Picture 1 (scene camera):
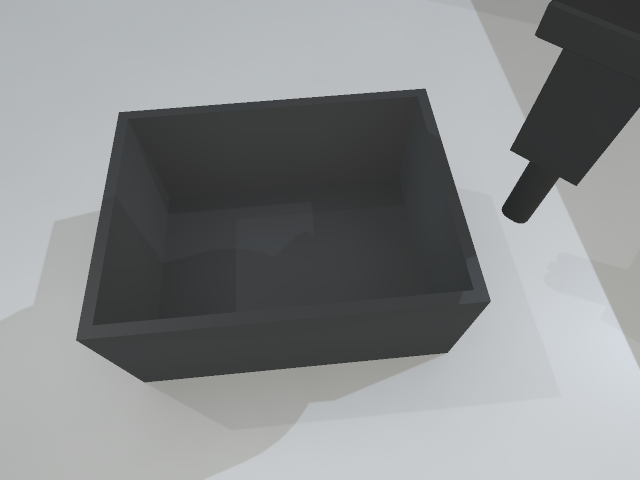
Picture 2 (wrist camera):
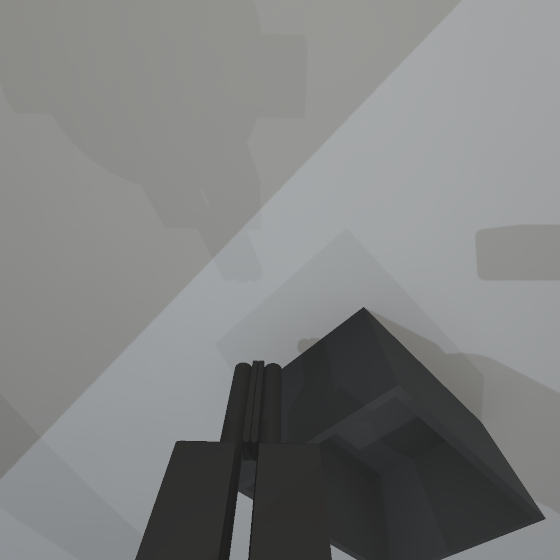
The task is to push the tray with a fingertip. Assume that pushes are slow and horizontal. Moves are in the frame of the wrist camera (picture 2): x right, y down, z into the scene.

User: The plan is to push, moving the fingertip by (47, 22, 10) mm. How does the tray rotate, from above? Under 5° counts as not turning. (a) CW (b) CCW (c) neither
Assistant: a
